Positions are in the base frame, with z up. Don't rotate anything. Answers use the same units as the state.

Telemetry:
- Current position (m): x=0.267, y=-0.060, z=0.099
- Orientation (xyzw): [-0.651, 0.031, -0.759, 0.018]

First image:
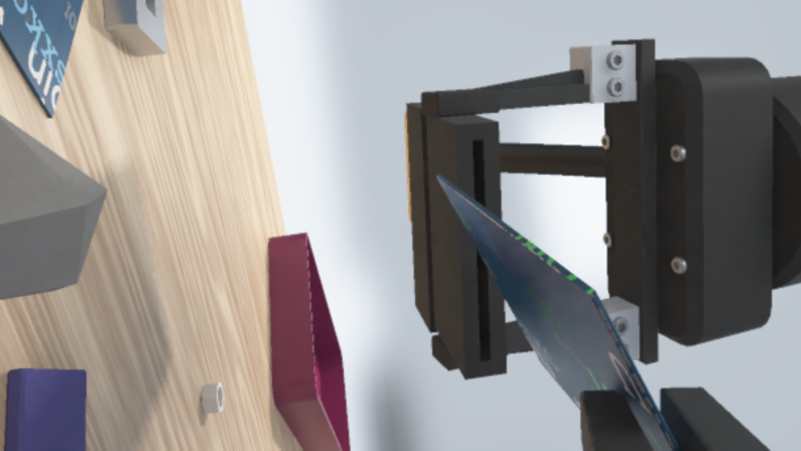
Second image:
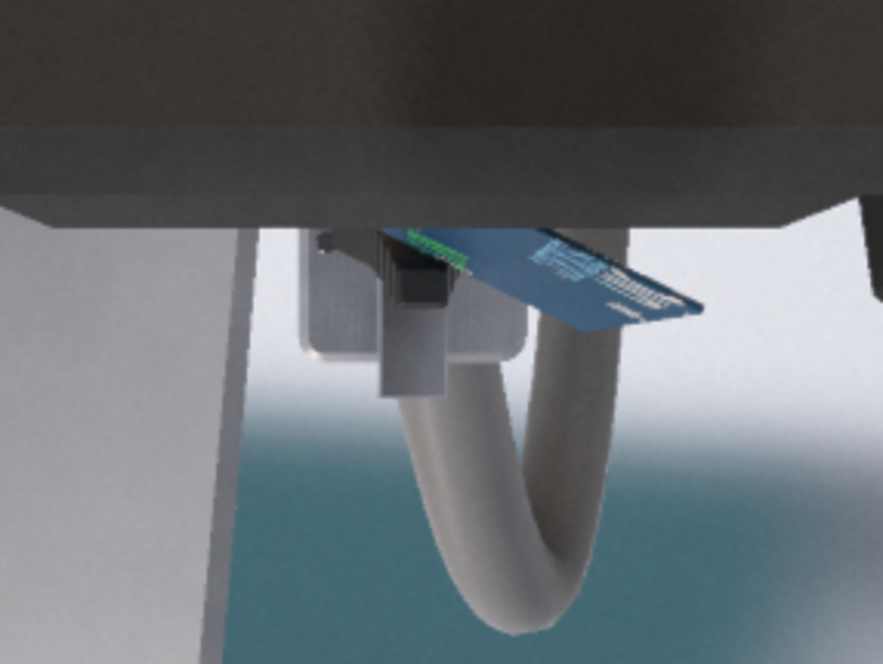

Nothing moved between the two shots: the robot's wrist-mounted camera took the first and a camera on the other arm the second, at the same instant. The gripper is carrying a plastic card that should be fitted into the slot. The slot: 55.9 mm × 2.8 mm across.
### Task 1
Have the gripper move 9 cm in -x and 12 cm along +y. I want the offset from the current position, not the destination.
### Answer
x=-0.090, y=0.120, z=0.000
